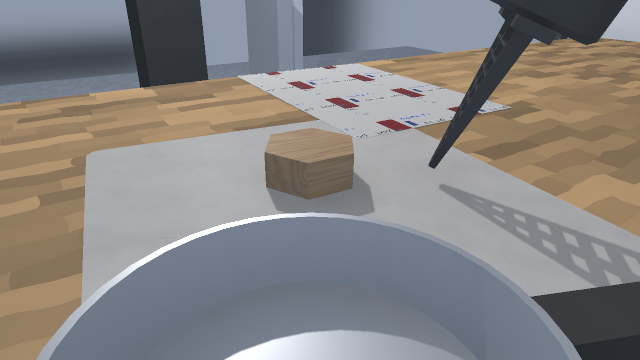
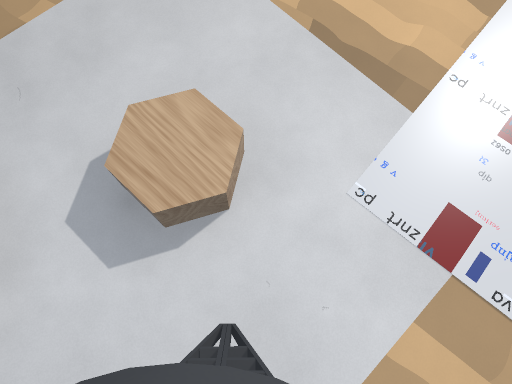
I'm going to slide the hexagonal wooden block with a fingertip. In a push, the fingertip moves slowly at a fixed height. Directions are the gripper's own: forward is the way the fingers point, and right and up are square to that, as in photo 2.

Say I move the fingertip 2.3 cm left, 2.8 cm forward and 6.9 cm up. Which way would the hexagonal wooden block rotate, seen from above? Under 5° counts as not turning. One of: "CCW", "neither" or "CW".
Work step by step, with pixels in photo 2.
The push goes from (227, 328) to (185, 173).
In photo 2, it goes mostly up.
The center of mass is at (180, 158).
The push's line passes through the center of mass.
Pushing up, through the center of mass, slides it with almost no turn.
Answer: neither

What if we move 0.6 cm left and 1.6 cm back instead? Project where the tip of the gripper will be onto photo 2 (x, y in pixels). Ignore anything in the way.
(209, 344)

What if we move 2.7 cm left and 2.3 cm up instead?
(165, 277)

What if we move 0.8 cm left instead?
(209, 329)

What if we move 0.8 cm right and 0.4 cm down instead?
(246, 336)

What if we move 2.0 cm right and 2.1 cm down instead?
(272, 374)
